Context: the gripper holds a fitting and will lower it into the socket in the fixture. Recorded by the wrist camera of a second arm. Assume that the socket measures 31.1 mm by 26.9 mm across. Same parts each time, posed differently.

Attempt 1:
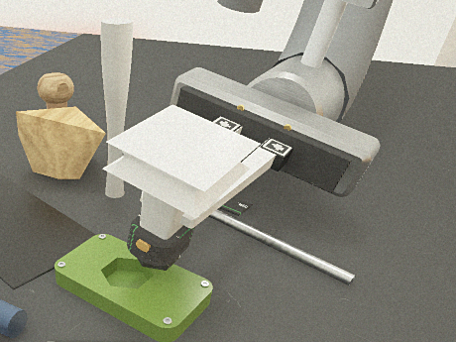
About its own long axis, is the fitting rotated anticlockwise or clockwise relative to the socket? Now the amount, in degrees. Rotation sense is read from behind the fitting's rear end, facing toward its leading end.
Anticlockwise, 3°
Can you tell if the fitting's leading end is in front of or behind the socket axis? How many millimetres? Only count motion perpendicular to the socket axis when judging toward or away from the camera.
Behind, 9.3 mm
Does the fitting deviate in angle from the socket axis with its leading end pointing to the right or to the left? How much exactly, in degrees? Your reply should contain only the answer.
Left, 8°
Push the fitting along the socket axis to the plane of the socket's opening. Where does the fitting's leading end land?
(154, 264)

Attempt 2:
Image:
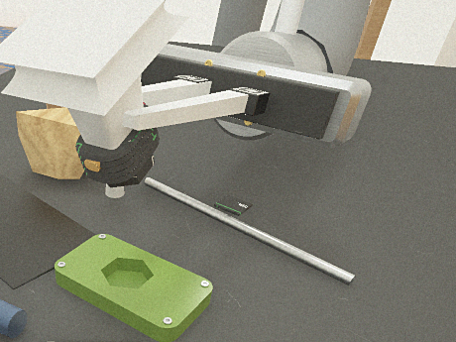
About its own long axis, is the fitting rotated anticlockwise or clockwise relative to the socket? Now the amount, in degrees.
Anticlockwise, 3°
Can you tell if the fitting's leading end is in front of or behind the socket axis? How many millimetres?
Behind, 1.8 mm
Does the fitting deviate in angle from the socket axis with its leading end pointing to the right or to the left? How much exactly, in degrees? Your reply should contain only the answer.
Right, 14°
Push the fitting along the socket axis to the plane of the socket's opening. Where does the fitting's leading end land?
(122, 270)

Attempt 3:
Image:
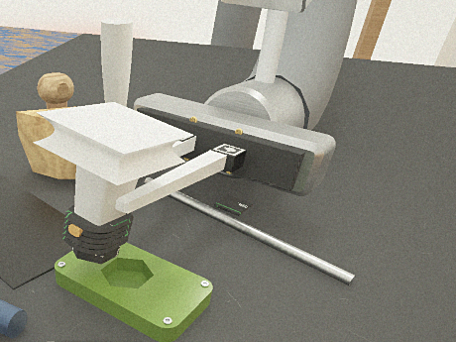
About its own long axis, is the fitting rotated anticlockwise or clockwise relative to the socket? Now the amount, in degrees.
0°
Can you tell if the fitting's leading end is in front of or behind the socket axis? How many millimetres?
Behind, 3.6 mm
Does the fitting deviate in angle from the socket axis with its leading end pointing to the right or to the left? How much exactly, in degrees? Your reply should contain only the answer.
Left, 11°
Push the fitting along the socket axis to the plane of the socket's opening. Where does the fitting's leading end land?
(93, 268)

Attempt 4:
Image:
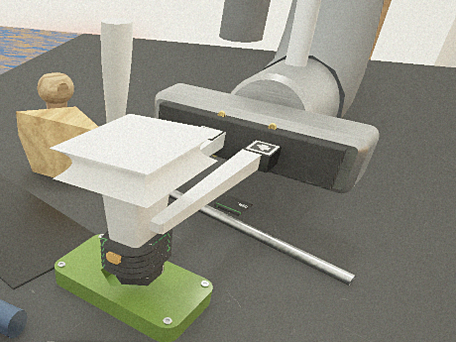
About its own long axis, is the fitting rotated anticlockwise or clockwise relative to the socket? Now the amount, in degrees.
Anticlockwise, 1°
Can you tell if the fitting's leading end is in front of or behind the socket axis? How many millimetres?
In front, 14.2 mm
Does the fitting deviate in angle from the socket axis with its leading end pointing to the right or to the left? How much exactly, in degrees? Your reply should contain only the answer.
Right, 2°
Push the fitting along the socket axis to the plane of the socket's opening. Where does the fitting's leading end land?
(135, 288)

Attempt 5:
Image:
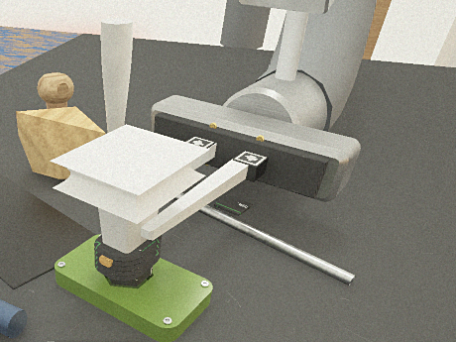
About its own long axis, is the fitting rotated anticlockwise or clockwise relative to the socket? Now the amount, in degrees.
0°
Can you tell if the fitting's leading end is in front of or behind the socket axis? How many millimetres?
0.0 mm
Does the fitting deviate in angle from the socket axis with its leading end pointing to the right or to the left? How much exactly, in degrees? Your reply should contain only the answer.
0°
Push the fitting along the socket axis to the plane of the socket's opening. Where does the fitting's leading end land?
(127, 272)
